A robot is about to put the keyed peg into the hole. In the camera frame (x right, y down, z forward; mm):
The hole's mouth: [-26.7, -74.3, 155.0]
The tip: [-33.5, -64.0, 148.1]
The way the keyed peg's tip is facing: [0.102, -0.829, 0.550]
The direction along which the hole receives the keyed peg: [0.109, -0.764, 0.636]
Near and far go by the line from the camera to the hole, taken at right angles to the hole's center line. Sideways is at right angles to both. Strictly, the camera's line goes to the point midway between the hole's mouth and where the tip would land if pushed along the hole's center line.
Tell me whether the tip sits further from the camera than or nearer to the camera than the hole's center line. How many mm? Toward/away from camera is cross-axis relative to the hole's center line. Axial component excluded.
further, 4 mm

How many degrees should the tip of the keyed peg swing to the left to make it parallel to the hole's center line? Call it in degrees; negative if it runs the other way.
-4

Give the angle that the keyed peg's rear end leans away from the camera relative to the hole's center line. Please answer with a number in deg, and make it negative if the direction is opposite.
+5

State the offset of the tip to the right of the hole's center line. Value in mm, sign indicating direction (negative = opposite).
-4
